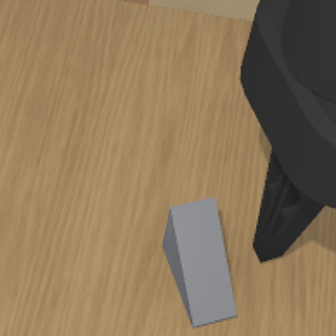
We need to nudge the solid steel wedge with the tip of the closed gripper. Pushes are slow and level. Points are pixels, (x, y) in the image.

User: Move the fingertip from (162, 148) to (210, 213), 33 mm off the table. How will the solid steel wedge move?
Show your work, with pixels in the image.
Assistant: In the image, it goes mostly down.
The center of mass is at (197, 256). Projected to the push's height, it's at (201, 241).
The push's line passes right of the center of mass.
Pushing down, right of the center of mass, turns it clockwise.
Answer: It slides, and turns clockwise by about 10° (seen from above).
